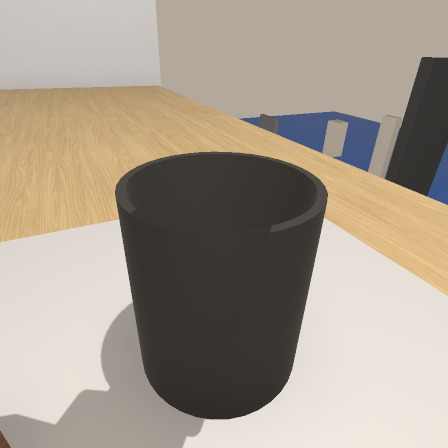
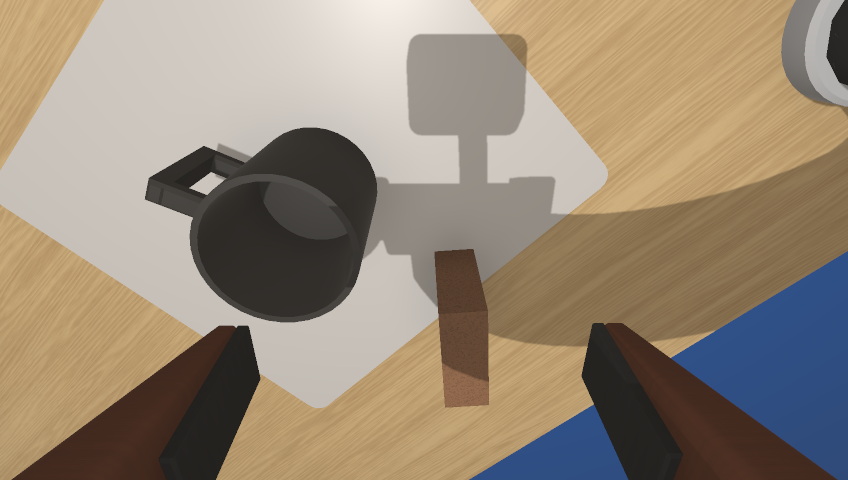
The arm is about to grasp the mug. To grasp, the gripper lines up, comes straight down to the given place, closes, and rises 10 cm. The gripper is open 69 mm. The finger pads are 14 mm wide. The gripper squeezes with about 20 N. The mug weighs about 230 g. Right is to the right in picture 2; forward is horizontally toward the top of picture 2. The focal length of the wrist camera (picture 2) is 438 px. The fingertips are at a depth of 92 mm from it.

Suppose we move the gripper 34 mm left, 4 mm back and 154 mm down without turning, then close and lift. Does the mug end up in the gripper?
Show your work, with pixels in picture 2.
Open fingertips: (290, 160) and (421, 159)
Their height above the table: 53 mm
Way in: a finger hits the mug at (265, 181).
Answer: No

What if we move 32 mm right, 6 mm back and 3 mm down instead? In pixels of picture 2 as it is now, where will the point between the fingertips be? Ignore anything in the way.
(564, 363)
